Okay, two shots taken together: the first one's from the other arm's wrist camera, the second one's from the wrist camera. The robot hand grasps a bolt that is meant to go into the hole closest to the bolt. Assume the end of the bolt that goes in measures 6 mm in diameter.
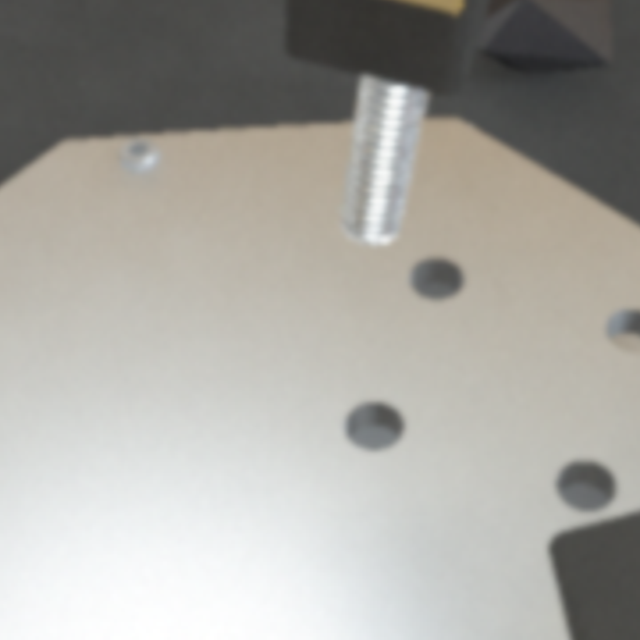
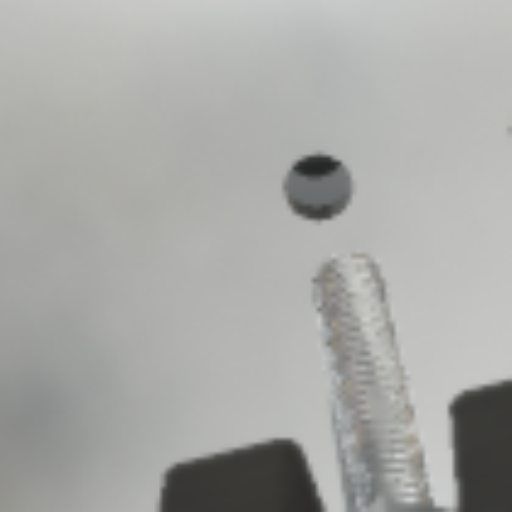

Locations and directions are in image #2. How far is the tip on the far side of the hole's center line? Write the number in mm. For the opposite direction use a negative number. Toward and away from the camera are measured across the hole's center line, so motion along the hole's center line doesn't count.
-1
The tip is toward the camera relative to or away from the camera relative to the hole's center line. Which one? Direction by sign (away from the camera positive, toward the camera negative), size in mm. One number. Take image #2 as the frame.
-1
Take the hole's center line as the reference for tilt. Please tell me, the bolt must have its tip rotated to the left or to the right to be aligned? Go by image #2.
To the right.
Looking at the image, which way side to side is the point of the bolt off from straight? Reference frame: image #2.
Left
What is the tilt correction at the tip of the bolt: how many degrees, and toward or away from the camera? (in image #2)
8° away from the camera
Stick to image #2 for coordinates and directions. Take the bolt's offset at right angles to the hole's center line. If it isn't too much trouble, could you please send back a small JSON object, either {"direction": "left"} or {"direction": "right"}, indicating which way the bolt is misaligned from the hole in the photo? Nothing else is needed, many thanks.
{"direction": "right"}
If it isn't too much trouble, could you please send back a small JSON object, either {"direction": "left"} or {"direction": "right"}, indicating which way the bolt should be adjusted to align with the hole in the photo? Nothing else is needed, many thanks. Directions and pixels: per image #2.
{"direction": "left"}
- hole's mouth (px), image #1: (374, 425)
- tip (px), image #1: (369, 222)
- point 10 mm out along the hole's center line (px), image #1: (373, 369)
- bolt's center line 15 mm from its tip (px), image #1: (390, 109)
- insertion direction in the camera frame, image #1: [0.06, 0.56, 0.83]
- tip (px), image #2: (347, 281)
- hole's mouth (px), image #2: (318, 187)
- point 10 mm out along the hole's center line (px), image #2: (321, 220)
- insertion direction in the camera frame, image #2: [-0.03, -0.34, 0.94]
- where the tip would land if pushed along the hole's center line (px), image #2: (335, 174)
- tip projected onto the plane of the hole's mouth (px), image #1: (372, 410)
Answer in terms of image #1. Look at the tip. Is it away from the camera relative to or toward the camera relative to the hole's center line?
away
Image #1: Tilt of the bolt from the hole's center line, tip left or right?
left
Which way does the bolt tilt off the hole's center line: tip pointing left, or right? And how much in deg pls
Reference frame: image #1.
left, 8°
